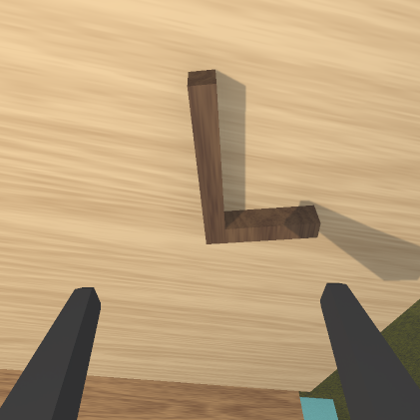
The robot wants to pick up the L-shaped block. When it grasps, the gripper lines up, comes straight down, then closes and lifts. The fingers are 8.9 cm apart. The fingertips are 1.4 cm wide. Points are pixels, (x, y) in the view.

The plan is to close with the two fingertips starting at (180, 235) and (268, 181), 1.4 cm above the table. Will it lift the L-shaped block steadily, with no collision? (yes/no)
yes
